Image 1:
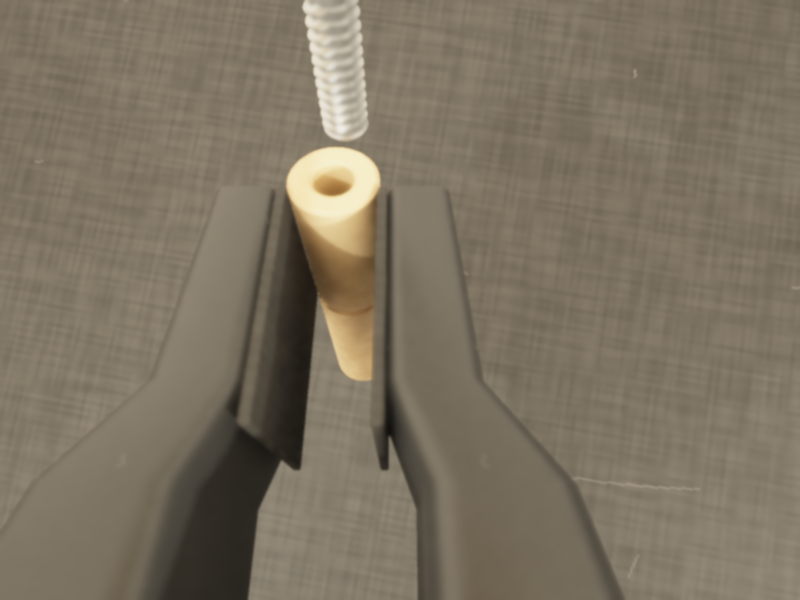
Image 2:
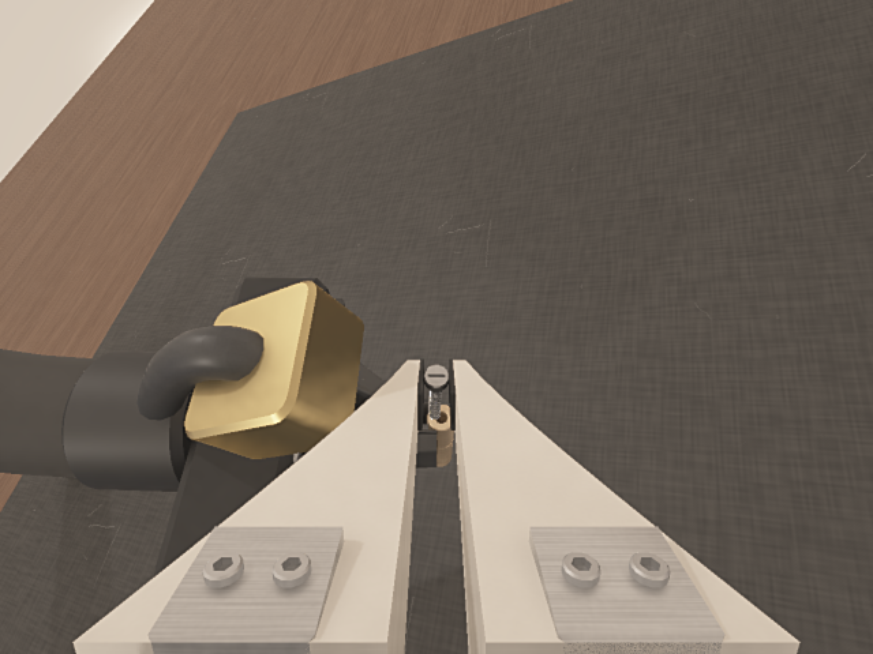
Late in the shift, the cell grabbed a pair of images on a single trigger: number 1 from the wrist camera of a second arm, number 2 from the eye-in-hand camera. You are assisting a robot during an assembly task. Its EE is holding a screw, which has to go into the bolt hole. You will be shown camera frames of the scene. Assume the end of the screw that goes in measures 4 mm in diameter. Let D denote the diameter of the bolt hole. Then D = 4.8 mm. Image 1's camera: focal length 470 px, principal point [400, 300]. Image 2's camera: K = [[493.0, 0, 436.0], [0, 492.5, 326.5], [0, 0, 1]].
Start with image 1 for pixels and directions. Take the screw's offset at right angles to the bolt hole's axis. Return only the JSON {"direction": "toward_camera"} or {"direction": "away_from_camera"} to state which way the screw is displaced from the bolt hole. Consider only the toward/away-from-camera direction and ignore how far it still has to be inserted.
{"direction": "toward_camera"}
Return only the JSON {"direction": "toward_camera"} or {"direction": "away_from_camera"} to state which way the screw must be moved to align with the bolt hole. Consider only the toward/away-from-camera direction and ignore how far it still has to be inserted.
{"direction": "away_from_camera"}
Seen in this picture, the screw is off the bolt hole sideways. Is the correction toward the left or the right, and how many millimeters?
Toward the left, 2.0 mm
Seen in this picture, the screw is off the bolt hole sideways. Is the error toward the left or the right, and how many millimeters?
Toward the right, 2.0 mm
